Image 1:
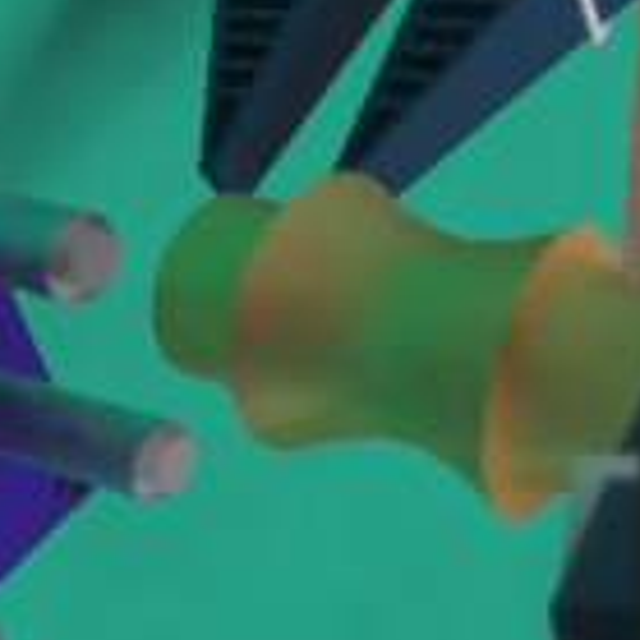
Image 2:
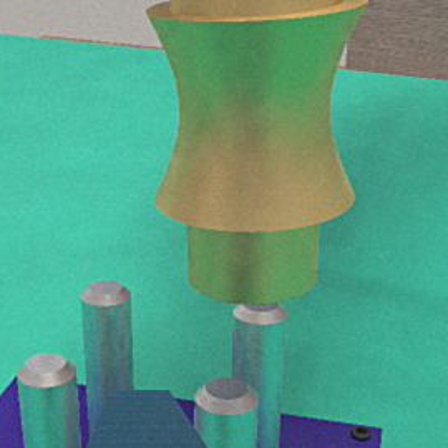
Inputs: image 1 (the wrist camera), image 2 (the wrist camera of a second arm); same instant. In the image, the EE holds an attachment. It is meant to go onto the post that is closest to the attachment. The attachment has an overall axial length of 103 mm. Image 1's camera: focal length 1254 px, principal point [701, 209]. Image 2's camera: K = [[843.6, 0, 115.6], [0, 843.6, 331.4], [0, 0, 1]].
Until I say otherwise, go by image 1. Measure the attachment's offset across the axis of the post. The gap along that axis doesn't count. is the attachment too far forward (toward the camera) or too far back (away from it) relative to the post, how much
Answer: too far forward, 3.9 mm
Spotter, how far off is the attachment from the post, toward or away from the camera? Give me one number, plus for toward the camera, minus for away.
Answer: +3.9 mm
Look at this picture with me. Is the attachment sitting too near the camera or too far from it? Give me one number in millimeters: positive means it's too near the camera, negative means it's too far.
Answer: +3.9 mm
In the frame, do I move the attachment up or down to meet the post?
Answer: down
